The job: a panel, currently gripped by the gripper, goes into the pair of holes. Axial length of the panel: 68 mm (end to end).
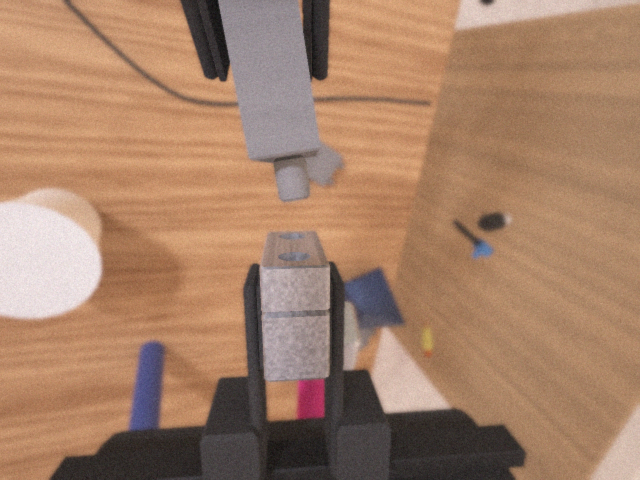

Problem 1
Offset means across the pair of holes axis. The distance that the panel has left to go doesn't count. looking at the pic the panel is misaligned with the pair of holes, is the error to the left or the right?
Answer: to the right

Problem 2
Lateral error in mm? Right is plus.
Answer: 1.1 mm

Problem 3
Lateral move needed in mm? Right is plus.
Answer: -1.1 mm

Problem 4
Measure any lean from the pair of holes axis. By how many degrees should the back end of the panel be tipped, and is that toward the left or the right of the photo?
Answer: 9°, toward the right.

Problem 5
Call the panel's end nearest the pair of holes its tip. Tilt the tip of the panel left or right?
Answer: Left

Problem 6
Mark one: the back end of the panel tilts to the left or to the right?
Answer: left

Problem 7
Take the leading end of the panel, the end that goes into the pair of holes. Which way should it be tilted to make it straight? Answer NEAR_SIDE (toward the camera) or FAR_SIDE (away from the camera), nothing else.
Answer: FAR_SIDE

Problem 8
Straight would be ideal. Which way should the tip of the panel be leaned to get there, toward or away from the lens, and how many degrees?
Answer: Away from the lens, 3°

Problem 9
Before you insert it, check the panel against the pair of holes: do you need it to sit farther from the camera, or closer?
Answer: Farther

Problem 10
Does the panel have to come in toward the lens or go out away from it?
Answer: out

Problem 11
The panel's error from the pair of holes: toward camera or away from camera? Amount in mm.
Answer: Toward camera, 3.6 mm.
